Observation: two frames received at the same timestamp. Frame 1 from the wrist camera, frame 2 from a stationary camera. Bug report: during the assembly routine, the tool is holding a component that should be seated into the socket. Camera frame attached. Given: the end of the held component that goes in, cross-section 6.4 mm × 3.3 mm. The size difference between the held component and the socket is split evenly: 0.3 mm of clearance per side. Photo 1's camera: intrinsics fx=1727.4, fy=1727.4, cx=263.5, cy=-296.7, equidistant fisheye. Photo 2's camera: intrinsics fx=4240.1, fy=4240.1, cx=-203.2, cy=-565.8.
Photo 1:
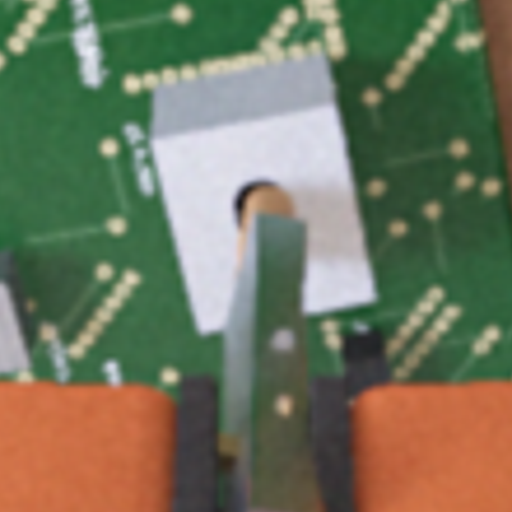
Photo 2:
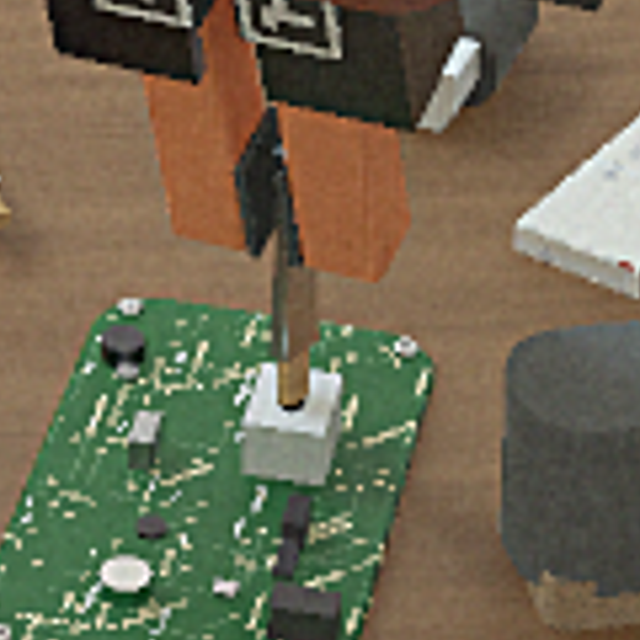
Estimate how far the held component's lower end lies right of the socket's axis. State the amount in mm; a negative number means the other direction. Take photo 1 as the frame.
0.0
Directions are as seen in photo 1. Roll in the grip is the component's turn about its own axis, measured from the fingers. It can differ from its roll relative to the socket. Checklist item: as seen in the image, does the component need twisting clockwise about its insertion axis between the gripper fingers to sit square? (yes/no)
No
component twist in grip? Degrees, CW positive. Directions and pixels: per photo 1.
+13°
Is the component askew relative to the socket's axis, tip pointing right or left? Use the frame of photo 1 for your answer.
right
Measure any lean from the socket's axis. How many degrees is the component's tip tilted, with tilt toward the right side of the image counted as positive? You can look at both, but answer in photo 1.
2°
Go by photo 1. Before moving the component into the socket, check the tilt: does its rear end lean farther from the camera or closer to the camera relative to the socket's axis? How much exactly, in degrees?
5° closer
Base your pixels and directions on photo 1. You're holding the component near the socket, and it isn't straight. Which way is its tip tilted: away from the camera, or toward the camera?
away
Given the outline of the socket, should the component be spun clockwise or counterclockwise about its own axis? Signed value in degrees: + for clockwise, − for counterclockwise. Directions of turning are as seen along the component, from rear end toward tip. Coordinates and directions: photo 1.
-24
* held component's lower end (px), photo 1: (265, 225)
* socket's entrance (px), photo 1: (265, 223)
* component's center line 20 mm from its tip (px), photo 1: (265, 357)
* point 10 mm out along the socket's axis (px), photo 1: (270, 294)
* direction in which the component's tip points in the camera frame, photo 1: [0.00, -0.11, 0.99]
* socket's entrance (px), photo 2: (293, 398)
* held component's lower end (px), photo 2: (293, 396)
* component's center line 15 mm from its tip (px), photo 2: (294, 311)
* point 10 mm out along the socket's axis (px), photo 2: (293, 345)
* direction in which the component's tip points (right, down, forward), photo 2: [0.03, 0.95, 0.32]
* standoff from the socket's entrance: 0.3 mm
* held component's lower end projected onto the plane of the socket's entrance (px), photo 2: (293, 398)
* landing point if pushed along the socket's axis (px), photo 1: (265, 222)
